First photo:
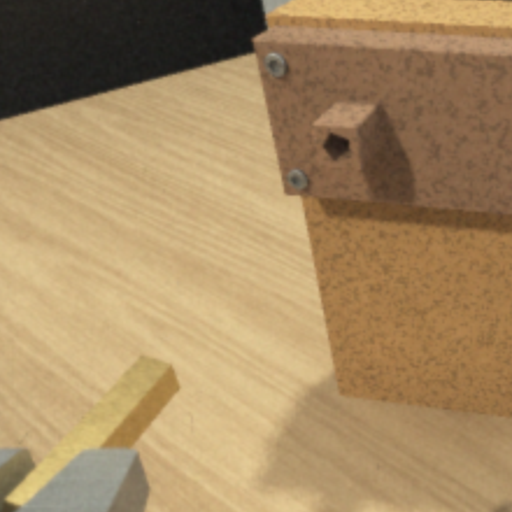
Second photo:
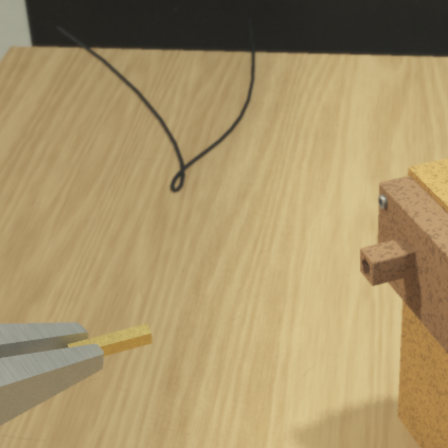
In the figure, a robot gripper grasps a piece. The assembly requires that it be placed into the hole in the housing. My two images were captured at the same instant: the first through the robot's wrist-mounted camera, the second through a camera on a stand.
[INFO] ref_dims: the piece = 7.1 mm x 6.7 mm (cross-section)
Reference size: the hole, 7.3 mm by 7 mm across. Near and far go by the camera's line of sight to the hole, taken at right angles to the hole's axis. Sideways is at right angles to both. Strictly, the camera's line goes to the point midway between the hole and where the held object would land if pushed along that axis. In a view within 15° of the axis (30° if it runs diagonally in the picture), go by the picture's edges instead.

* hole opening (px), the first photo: (337, 147)
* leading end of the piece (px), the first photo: (157, 374)
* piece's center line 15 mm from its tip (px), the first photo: (94, 445)
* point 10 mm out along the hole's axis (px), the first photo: (320, 164)
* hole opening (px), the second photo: (366, 267)
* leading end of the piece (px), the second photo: (149, 333)
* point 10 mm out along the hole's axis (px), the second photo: (341, 273)
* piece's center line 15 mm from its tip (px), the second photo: (106, 344)
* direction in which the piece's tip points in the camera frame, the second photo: [0.91, -0.22, 0.35]
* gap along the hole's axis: 85.3 mm
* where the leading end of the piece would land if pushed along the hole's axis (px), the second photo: (372, 275)
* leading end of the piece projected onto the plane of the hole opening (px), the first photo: (359, 150)
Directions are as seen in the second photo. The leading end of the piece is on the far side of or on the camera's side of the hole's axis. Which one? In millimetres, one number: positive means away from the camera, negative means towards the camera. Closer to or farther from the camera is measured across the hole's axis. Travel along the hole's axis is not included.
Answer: -4.1
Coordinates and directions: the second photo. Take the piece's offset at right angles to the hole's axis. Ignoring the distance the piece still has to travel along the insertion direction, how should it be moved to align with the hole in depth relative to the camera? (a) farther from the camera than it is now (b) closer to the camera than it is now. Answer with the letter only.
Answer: a
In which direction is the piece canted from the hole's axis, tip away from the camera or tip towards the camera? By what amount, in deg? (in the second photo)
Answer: away, 1.0°
